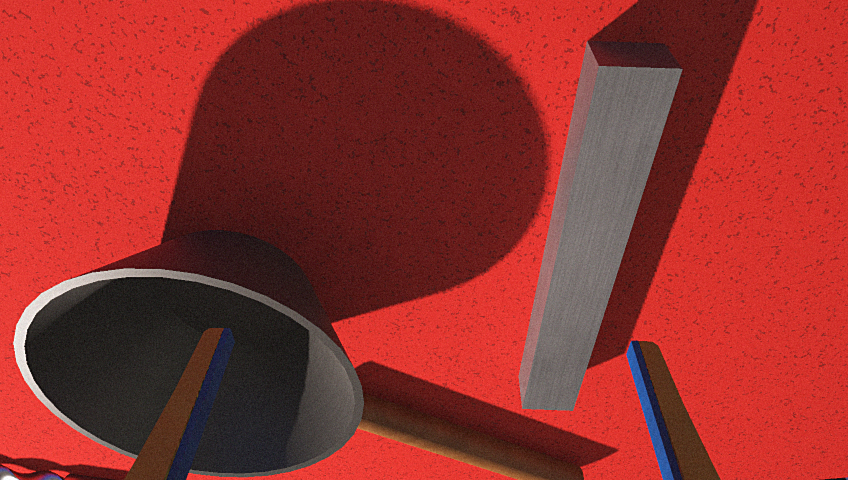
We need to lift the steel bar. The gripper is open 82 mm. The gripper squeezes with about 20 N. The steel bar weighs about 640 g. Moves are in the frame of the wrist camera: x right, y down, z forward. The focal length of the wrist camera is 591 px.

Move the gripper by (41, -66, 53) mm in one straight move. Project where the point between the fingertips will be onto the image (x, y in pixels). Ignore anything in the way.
(565, 86)

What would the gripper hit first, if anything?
Nothing
